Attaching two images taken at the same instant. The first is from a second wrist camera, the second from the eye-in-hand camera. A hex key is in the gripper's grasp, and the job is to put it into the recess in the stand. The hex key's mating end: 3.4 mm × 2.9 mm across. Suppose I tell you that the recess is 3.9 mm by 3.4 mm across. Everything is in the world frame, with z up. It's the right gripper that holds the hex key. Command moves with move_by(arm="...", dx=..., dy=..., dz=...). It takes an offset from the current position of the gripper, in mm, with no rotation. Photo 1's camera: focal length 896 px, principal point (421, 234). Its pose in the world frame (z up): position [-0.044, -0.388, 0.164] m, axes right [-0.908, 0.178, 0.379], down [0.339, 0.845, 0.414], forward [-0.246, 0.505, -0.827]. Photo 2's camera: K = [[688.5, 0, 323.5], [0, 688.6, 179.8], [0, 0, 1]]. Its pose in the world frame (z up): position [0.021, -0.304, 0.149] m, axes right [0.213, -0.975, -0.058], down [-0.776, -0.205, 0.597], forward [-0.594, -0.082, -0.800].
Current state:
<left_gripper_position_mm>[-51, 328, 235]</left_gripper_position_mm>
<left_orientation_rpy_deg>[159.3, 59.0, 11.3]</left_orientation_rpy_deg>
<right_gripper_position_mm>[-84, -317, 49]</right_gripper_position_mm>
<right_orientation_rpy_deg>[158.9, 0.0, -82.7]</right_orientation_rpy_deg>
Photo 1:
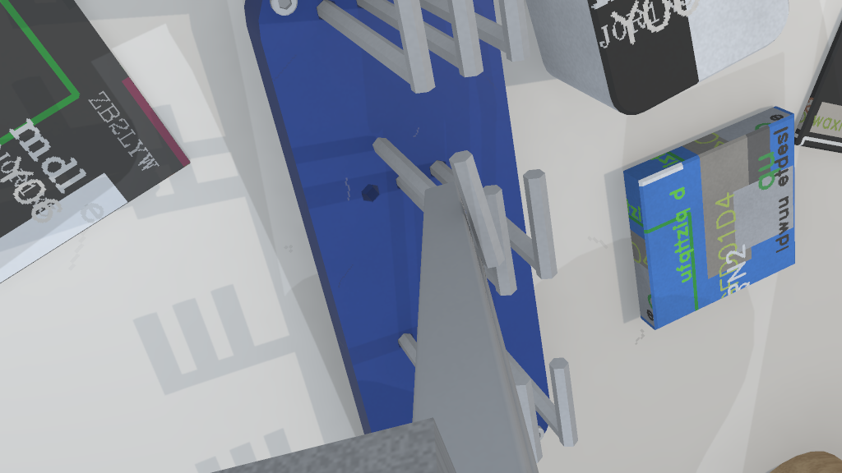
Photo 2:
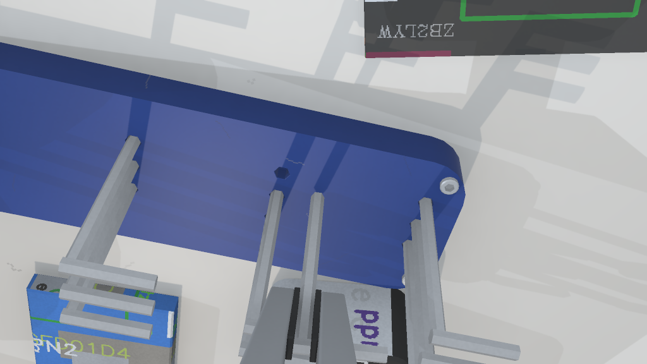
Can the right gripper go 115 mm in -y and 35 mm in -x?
move_by(arm="right", dx=-35, dy=-115, dz=0)
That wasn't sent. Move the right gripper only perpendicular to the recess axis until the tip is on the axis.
move_by(arm="right", dx=4, dy=10, dz=0)
